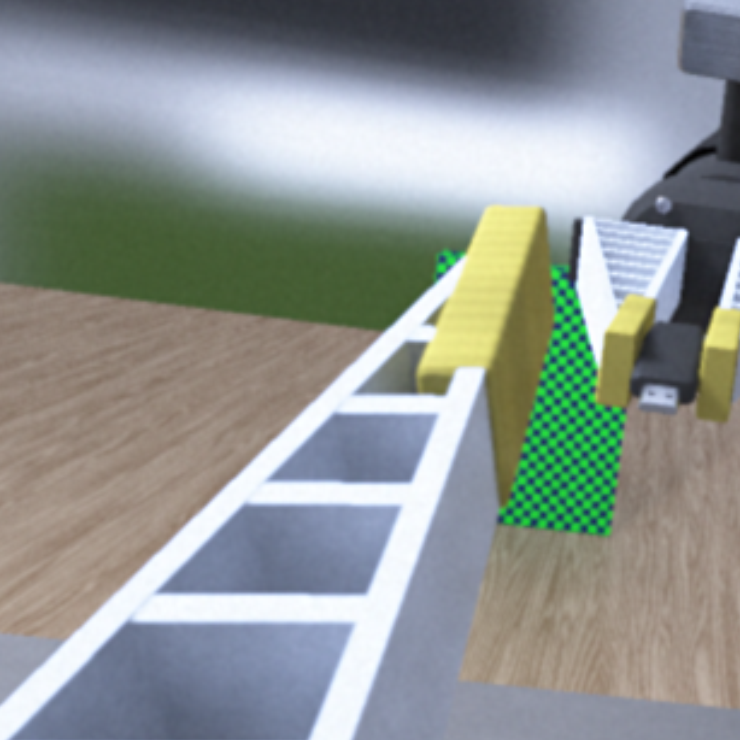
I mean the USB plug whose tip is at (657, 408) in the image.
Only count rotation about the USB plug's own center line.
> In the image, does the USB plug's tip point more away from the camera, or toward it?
toward
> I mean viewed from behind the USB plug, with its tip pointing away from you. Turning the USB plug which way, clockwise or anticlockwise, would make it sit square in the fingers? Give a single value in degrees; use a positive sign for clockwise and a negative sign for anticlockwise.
-0.5
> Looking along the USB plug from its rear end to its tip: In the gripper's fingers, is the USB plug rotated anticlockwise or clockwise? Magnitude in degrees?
clockwise, 0.5°
